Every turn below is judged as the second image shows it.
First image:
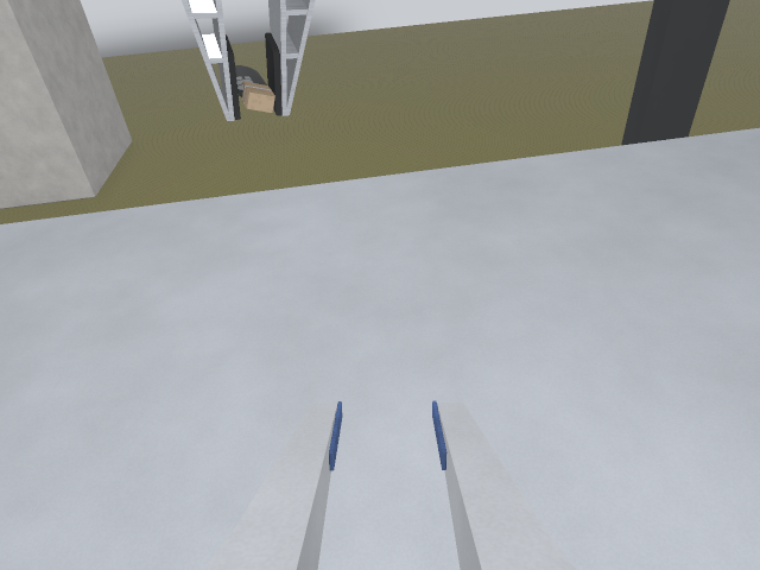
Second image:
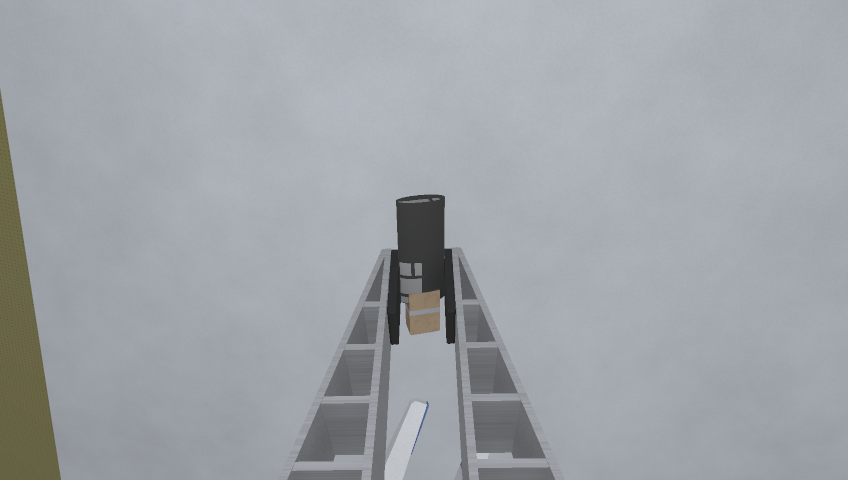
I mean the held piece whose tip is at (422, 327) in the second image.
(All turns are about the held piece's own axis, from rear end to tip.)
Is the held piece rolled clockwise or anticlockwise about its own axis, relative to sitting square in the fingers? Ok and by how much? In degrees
Anticlockwise, 14°

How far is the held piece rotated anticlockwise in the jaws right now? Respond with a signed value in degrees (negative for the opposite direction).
14

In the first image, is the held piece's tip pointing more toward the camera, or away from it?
Toward
